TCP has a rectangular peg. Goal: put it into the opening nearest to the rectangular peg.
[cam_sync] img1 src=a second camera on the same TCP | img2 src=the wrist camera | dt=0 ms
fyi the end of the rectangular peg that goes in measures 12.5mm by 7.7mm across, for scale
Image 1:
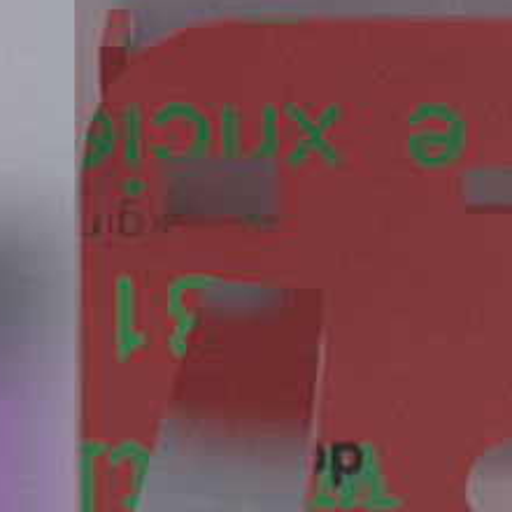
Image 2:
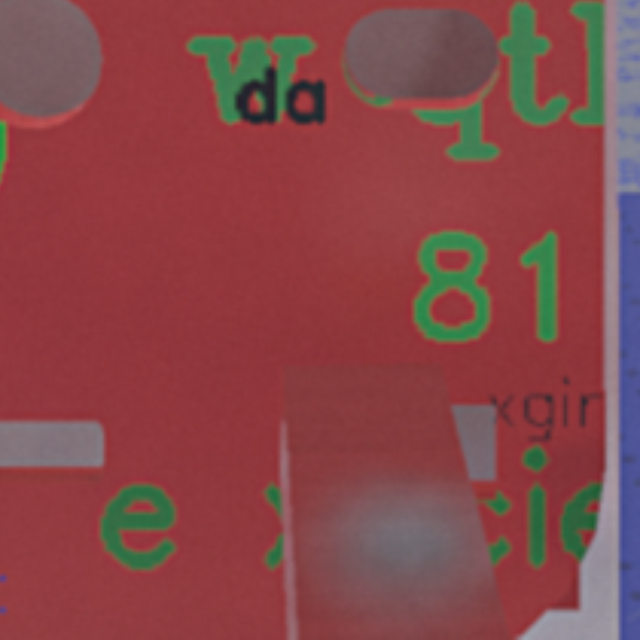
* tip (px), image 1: (264, 322)
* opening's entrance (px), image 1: (220, 190)
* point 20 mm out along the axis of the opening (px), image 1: (223, 255)
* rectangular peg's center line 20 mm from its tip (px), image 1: (246, 412)
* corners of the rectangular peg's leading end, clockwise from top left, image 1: (205, 280), (325, 289), (323, 364), (203, 354)
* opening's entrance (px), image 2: (421, 452)
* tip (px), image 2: (360, 413)
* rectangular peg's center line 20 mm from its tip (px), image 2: (377, 531)
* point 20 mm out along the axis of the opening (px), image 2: (411, 567)
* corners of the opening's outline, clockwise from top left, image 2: (346, 405), (495, 405), (496, 499), (347, 499)
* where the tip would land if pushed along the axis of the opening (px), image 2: (371, 345)
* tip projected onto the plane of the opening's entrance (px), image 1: (258, 272)
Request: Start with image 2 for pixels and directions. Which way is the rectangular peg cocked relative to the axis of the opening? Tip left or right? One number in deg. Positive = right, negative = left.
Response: -7
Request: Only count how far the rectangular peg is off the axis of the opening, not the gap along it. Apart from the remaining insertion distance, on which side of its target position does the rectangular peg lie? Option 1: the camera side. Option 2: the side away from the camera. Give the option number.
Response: 1
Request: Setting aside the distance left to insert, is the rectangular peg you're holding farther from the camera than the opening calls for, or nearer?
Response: Nearer
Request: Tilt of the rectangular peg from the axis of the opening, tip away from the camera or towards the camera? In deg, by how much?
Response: 1° away
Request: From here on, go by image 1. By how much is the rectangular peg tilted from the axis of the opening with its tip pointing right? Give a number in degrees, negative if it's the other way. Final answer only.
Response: 7
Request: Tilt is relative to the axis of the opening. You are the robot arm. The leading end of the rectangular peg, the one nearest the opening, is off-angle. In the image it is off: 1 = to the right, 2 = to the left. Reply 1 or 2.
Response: 1
